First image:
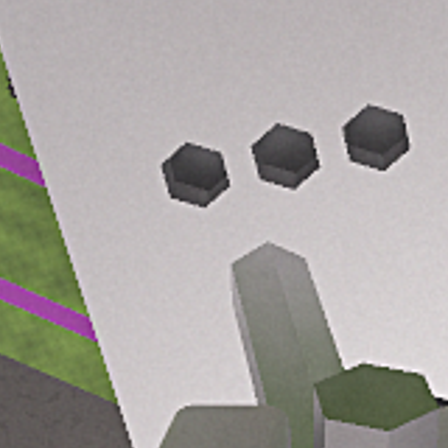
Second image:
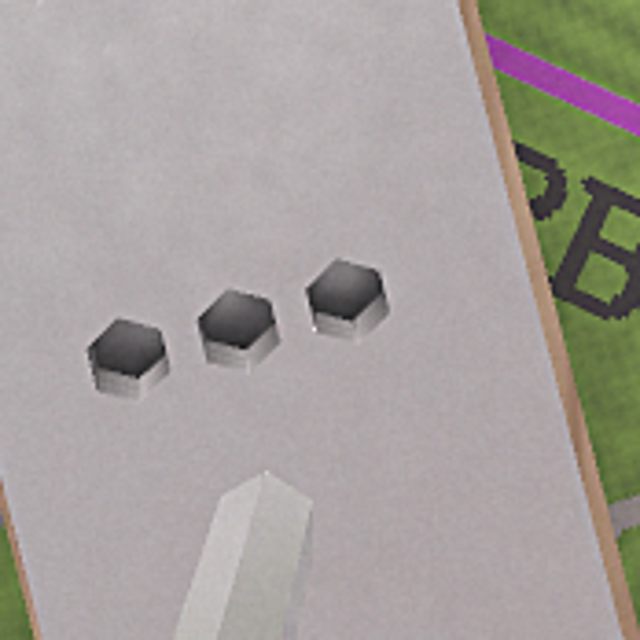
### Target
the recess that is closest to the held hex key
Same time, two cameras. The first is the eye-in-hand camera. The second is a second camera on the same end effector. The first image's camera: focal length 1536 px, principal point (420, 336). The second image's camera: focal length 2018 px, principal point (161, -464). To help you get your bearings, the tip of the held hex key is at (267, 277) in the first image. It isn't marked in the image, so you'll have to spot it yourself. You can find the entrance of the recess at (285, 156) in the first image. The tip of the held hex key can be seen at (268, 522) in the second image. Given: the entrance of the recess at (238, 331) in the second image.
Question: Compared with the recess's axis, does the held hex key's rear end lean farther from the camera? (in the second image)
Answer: no
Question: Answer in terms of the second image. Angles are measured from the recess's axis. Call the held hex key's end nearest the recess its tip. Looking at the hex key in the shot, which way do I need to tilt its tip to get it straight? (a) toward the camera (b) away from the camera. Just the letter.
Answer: a
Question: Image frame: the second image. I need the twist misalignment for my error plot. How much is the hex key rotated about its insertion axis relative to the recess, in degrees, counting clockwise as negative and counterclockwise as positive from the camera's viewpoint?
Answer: -13°
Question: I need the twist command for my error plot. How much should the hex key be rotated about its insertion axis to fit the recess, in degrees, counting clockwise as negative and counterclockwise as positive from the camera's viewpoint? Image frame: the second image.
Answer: 13°
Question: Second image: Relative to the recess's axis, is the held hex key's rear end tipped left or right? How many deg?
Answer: 10° left
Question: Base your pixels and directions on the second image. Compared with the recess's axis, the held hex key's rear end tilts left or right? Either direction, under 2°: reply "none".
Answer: left
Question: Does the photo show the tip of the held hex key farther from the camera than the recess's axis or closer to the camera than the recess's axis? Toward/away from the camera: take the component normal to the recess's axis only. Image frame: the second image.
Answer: farther
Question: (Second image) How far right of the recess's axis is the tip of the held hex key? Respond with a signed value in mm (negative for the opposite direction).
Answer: 0.1
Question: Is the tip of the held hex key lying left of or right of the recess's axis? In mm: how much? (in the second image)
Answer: 0.1 mm right
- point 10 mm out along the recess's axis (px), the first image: (281, 188)
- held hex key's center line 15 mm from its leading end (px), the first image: (291, 358)
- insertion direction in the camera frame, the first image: [-0.04, -0.44, 0.90]
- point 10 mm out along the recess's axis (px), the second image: (245, 375)
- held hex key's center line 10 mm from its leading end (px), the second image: (251, 582)
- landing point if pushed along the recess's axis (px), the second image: (240, 339)
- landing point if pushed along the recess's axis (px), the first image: (284, 150)
